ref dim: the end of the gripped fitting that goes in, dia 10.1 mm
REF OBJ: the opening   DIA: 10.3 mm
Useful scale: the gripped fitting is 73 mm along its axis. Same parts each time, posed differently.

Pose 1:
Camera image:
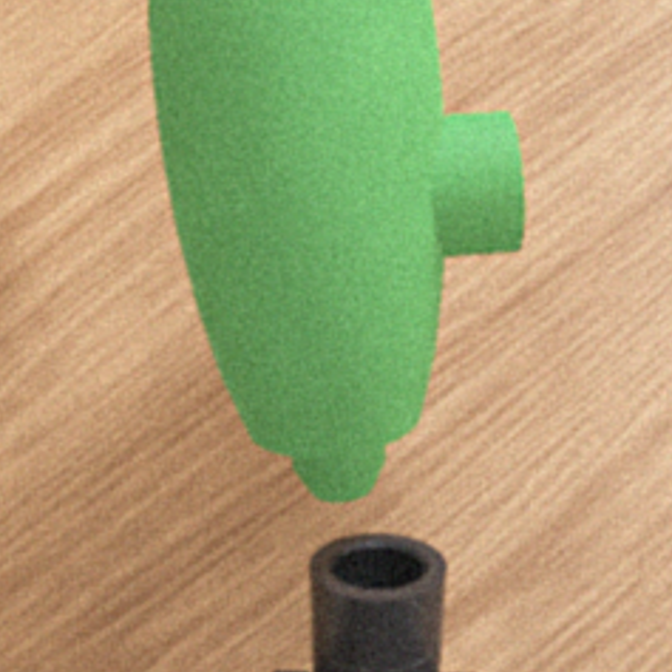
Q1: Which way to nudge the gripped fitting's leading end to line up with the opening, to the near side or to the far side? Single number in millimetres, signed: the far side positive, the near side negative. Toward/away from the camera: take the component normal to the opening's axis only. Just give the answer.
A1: -0.1
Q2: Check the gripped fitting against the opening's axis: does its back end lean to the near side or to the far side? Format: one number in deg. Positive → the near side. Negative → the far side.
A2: 4
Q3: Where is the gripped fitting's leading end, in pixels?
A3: (342, 487)
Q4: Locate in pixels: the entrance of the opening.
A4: (378, 564)

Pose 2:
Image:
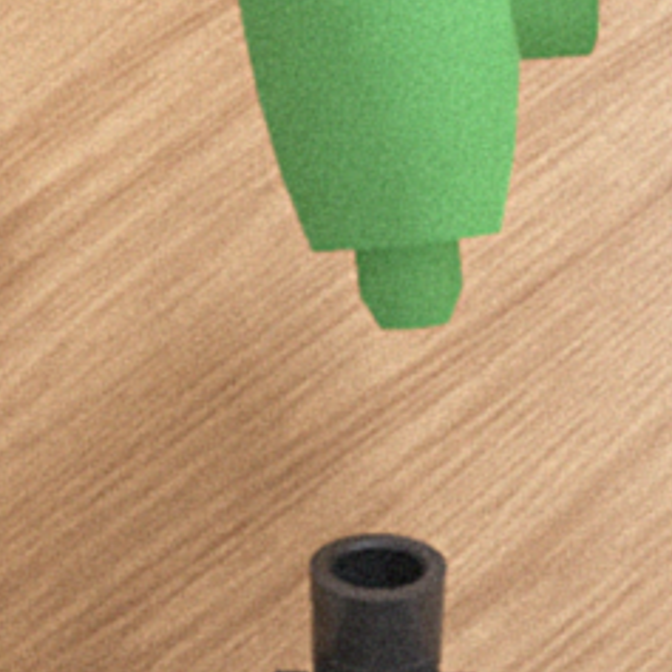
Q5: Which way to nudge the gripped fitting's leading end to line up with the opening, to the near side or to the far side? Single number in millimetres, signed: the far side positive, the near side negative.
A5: 4.3
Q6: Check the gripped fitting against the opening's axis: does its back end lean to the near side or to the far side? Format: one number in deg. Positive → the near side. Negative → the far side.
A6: -6
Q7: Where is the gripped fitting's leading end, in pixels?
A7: (414, 324)
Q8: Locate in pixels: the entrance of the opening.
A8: (378, 564)

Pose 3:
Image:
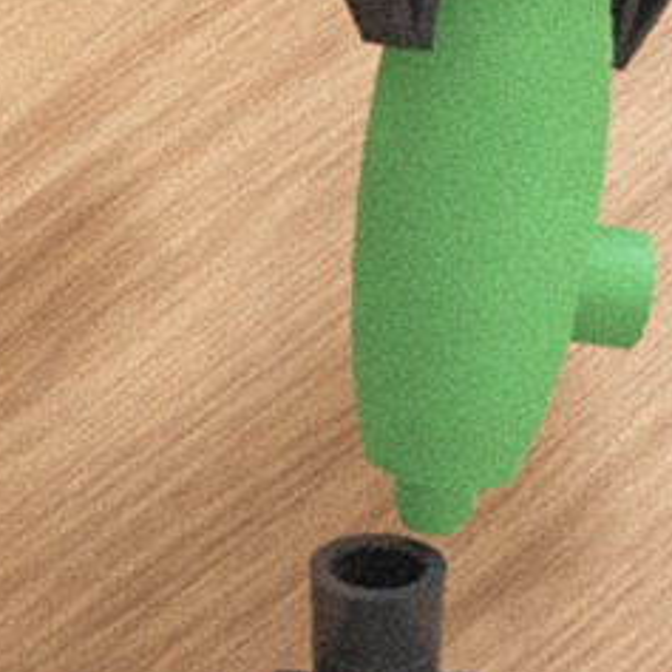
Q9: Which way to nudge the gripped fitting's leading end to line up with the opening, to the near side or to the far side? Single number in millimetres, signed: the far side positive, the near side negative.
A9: -8.6
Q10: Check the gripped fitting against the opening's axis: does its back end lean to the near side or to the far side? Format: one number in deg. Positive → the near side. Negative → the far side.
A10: -4
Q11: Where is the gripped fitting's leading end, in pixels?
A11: (429, 525)
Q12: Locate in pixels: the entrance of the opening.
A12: (378, 564)
